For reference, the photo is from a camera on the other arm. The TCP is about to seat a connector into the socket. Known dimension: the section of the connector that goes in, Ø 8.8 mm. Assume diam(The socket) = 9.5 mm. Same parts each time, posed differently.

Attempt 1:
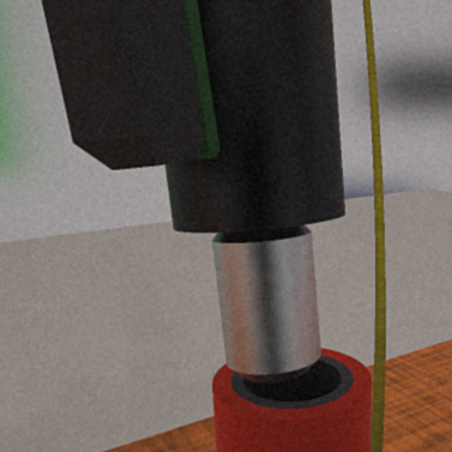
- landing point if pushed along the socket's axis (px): (275,385)
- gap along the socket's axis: 1.6 mm

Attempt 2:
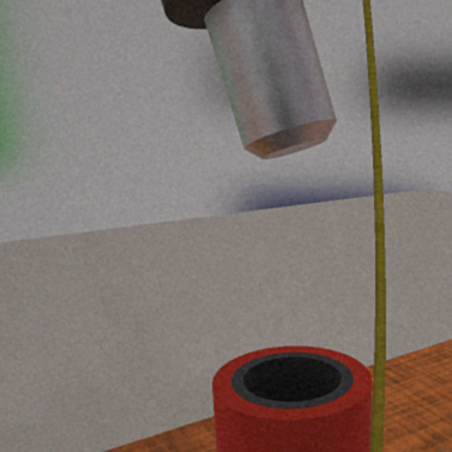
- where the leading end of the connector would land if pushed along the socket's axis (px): (297,361)
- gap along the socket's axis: 21.2 mm

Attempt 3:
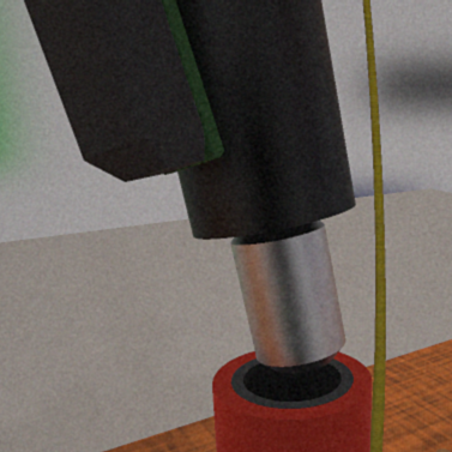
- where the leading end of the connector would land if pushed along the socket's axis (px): (303,373)
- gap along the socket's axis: 1.4 mm
